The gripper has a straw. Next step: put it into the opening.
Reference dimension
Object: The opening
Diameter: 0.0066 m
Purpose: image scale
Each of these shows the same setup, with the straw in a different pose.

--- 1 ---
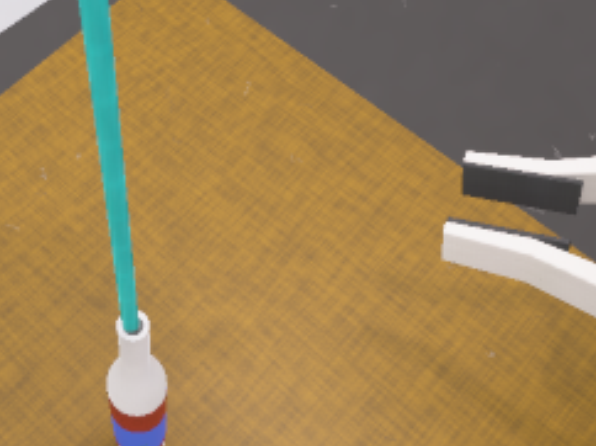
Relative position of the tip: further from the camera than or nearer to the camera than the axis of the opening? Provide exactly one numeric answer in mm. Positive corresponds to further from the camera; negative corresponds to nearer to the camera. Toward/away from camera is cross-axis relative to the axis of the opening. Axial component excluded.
-3
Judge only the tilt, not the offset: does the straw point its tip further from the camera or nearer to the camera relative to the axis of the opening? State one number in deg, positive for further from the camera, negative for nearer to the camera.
-3
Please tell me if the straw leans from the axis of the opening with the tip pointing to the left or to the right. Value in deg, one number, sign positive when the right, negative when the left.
1
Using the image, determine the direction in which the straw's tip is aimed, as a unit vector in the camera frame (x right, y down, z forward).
[0.04, 0.51, 0.86]

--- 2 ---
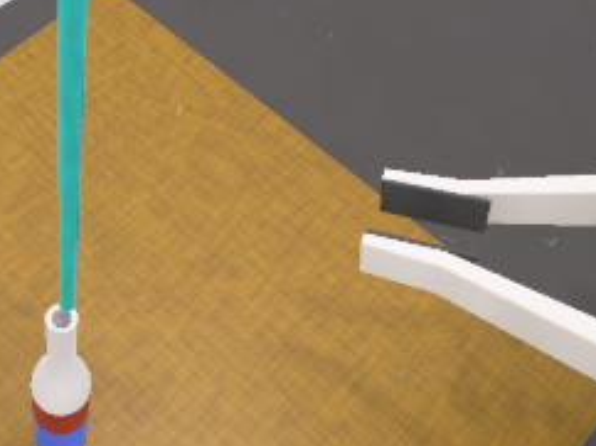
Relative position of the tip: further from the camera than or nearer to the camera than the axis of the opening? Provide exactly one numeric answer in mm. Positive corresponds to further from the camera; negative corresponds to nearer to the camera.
-1
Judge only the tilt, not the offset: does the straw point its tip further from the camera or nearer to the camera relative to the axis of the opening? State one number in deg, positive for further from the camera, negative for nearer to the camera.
2
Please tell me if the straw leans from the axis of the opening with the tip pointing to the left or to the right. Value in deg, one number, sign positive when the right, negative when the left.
0
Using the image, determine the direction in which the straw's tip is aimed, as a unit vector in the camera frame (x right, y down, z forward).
[-0.07, 0.48, 0.88]

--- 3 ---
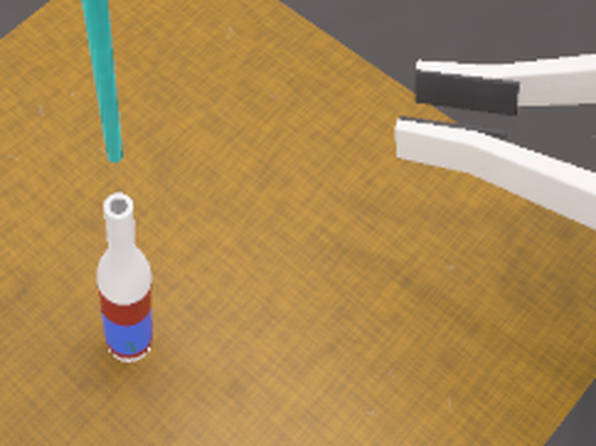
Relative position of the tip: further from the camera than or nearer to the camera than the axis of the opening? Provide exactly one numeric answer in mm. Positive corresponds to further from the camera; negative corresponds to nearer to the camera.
2
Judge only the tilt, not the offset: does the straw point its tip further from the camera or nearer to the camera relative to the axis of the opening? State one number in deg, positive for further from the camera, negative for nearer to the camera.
17
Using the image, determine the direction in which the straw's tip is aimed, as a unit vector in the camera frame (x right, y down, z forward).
[0.01, 0.19, 0.98]

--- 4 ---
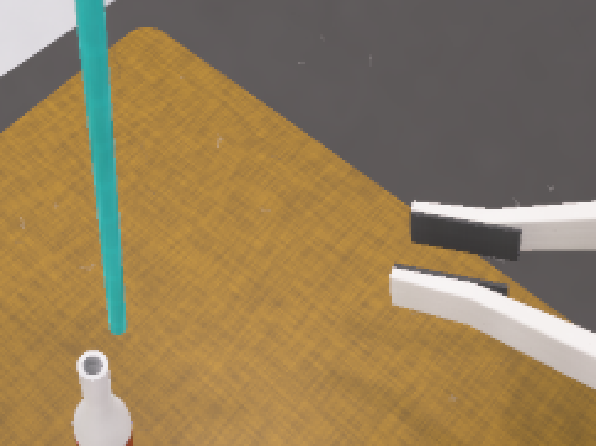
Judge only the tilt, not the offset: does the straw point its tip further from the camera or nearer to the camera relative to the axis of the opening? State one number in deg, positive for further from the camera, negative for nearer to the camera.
0
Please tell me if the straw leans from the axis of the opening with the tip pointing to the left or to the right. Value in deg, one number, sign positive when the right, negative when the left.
0
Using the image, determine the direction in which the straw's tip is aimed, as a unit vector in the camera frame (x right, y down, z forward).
[0.02, 0.52, 0.86]

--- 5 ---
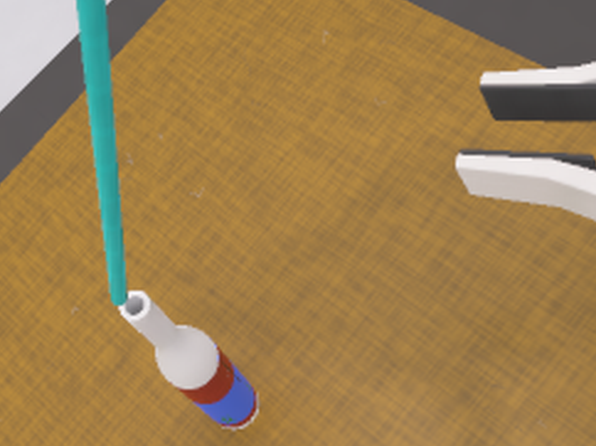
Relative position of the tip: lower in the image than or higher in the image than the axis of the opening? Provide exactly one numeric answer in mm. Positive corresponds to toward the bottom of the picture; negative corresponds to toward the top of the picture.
2
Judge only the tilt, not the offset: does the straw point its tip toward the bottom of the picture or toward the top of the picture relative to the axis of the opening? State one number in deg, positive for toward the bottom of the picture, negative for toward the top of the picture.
2
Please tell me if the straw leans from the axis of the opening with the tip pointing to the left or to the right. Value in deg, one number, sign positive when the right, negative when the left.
-18
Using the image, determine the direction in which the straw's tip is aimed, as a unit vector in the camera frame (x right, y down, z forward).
[0.02, 0.47, 0.88]

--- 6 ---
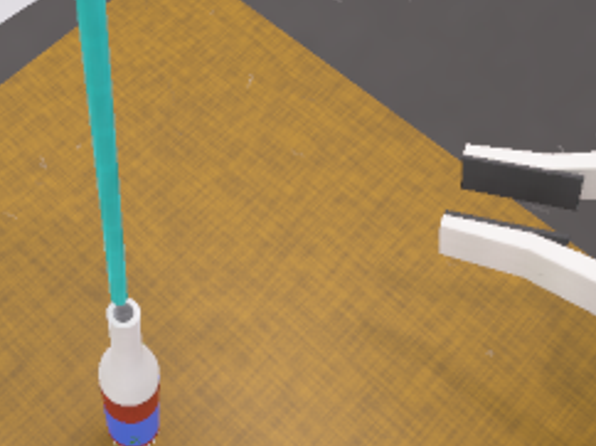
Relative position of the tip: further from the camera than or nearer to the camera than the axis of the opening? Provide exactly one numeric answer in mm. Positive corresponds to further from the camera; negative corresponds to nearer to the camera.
3
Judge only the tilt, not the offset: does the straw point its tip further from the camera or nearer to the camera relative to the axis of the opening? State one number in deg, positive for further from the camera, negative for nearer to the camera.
0
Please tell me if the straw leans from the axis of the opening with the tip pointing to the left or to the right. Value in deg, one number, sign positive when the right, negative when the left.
0
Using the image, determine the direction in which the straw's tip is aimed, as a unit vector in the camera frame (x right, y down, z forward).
[0.02, 0.47, 0.88]

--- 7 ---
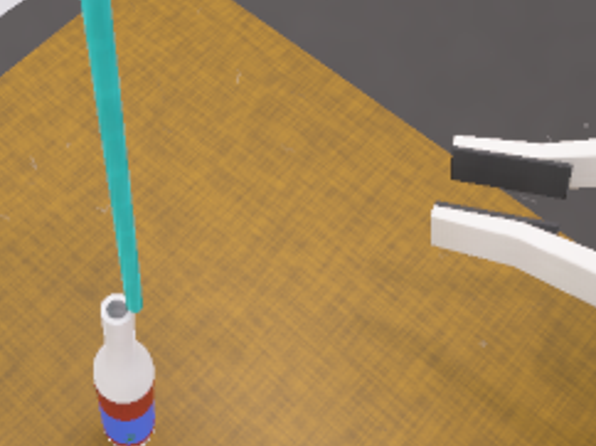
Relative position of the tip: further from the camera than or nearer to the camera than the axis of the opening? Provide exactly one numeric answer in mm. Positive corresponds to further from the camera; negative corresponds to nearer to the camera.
-1
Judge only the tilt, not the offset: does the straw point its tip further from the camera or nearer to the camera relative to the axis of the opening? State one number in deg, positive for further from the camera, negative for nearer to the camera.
-1
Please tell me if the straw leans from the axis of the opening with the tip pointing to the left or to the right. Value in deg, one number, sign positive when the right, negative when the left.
2
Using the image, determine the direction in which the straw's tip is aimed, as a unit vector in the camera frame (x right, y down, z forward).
[0.05, 0.48, 0.88]

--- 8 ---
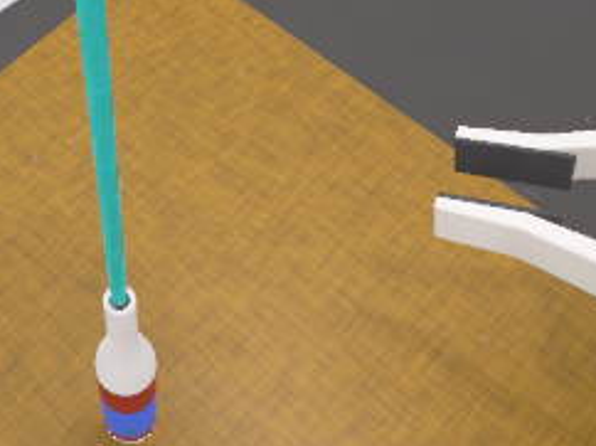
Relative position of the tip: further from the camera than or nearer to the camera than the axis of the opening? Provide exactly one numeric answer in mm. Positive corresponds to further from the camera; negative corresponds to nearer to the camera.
0
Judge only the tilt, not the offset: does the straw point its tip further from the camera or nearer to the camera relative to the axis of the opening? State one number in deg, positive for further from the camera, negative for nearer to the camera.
0
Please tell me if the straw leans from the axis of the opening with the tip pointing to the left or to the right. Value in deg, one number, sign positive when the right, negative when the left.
0
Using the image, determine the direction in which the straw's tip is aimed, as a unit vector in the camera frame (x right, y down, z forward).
[0.02, 0.47, 0.88]
